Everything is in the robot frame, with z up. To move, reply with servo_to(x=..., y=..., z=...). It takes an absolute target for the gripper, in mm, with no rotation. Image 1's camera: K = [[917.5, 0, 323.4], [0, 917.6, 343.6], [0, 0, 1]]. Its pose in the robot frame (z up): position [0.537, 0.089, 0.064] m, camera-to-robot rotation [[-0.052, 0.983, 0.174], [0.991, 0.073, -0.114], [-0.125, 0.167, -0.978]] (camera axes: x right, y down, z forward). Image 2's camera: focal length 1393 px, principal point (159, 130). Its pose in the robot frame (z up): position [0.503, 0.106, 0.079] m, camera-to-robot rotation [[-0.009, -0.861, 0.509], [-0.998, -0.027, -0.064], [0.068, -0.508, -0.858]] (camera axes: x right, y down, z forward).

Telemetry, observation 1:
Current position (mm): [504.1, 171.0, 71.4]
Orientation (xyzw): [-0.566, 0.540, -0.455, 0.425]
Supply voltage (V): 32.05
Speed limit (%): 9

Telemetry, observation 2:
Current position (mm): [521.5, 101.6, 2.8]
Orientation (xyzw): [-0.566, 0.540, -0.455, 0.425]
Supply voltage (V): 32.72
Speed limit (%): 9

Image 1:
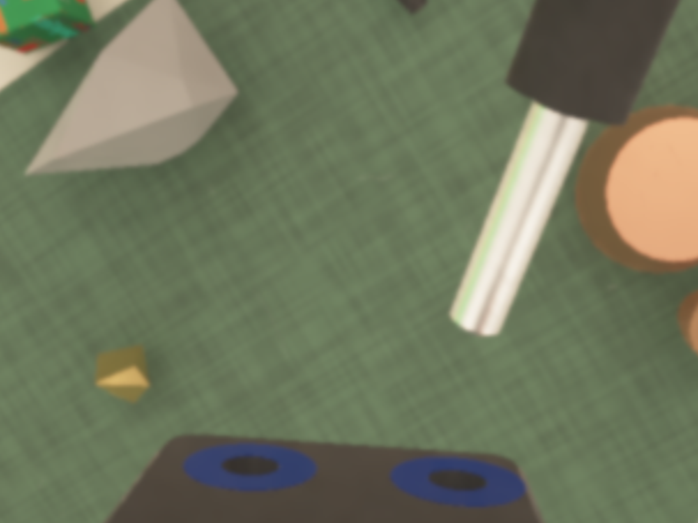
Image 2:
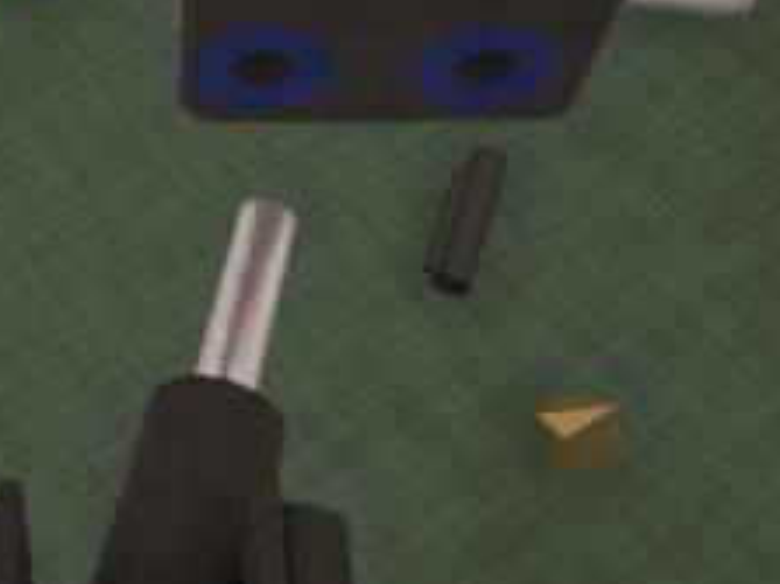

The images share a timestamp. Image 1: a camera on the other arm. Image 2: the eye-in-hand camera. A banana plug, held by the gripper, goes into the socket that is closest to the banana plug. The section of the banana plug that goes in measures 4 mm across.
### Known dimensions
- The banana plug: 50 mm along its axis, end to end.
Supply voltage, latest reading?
32.72 V
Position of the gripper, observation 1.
[504.1, 171.0, 71.4]
